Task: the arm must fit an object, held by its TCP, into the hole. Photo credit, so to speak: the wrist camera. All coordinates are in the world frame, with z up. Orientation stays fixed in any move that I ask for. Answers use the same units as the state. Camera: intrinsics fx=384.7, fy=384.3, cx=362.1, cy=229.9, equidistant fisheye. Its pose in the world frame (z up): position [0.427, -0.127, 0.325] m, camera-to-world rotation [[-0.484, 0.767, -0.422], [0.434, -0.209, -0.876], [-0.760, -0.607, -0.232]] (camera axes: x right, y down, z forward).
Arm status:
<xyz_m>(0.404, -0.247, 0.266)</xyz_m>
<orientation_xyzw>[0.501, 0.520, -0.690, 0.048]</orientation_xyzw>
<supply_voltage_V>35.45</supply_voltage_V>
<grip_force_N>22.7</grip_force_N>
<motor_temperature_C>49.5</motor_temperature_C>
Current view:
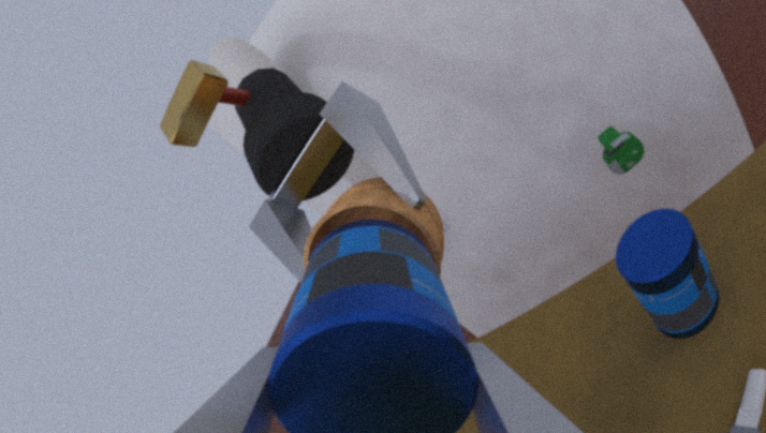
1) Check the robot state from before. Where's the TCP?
(0.404, -0.247, 0.266)

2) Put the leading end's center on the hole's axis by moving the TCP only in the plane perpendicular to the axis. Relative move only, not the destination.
(-0.001, 0.000, 0.003)
